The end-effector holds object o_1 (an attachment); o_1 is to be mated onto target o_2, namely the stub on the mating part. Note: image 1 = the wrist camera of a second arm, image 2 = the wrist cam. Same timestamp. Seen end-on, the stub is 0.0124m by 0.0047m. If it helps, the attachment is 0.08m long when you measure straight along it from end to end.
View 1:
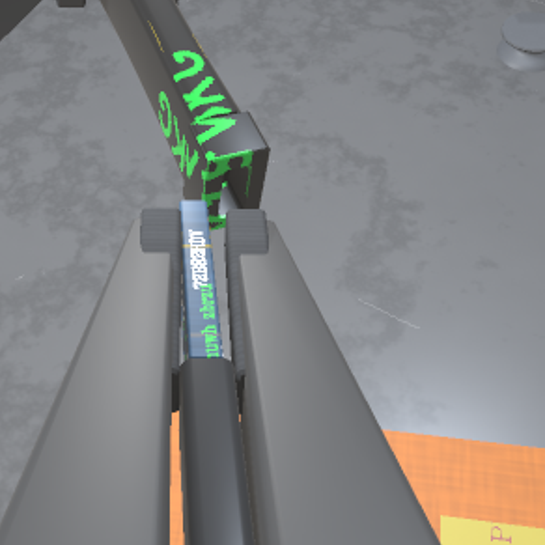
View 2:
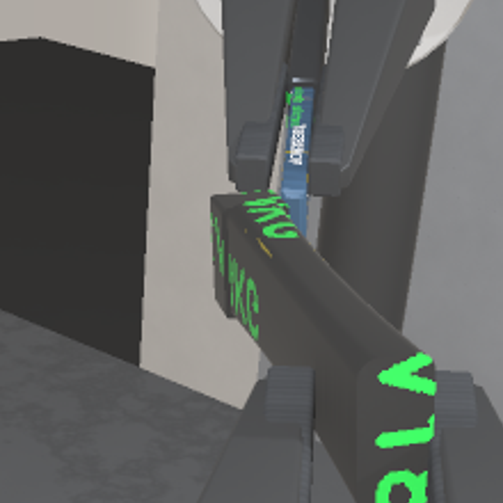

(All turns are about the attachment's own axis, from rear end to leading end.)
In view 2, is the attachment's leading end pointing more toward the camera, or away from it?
away

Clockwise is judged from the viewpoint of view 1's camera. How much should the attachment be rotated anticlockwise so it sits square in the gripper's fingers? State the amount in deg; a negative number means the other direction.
1.8
